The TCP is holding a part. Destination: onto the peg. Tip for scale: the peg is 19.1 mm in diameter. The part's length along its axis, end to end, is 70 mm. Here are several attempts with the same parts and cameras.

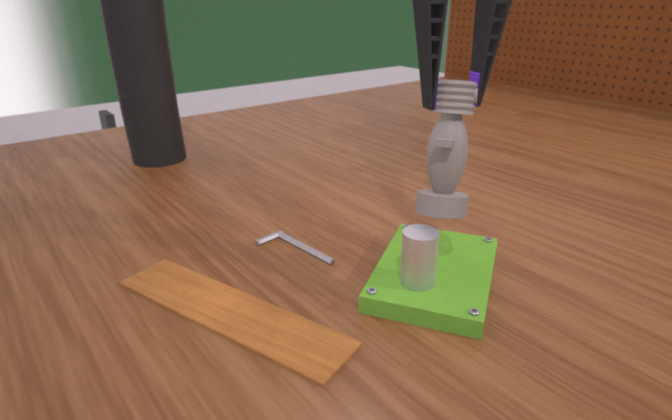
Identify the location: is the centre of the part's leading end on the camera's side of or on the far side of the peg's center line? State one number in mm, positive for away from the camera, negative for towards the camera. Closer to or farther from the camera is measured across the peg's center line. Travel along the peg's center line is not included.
15.7
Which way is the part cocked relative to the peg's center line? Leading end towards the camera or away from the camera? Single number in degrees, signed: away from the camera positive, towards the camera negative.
-13
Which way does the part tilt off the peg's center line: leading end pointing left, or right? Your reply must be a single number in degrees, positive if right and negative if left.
-1
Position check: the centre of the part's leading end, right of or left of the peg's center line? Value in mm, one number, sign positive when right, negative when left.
9.3

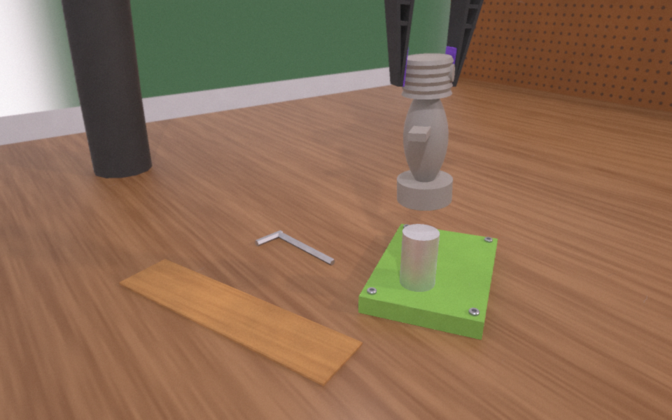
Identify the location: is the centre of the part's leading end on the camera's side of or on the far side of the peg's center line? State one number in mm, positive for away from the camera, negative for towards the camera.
0.3
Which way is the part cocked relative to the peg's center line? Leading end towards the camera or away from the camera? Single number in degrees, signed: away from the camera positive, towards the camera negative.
2
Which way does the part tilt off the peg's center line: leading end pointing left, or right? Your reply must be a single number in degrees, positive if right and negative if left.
3
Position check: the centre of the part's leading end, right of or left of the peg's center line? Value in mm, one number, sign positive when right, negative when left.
0.3

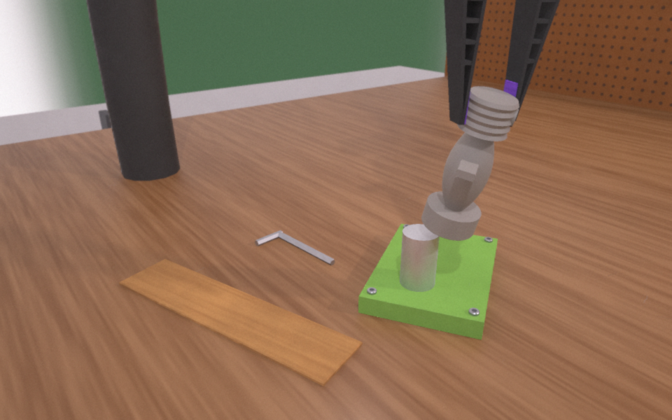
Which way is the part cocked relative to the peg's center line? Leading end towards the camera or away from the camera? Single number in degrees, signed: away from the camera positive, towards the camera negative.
7
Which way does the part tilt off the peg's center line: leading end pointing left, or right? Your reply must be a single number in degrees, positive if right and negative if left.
-12
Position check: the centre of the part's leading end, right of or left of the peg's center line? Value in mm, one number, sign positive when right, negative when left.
13.0

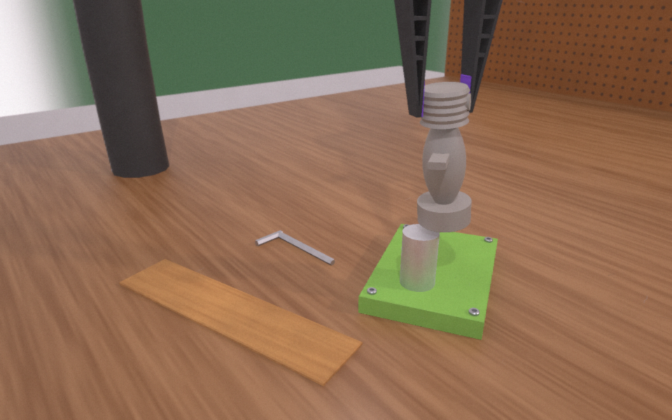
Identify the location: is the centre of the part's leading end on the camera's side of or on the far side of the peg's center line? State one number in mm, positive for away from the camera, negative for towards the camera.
6.8
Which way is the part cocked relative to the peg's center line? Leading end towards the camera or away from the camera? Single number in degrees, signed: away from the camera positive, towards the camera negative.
4
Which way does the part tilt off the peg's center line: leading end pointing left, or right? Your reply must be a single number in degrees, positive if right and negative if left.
5
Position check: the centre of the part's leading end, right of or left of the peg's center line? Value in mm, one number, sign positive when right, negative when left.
11.2

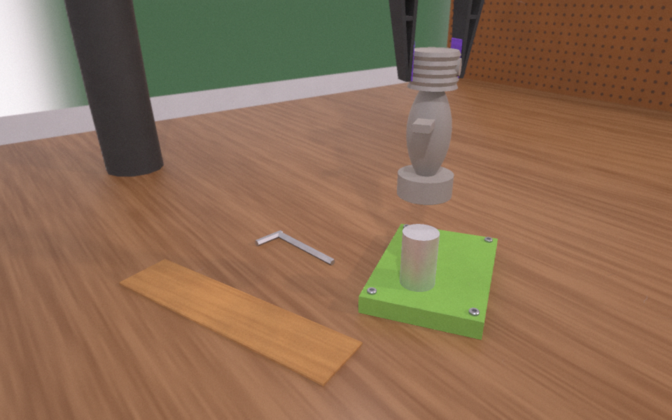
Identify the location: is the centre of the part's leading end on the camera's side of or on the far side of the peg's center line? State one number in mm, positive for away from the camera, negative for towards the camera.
0.0
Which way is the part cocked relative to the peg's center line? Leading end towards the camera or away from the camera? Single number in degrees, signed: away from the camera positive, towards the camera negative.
0
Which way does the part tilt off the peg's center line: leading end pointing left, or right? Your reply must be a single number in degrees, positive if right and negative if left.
0
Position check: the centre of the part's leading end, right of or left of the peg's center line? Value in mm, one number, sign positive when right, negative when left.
0.0
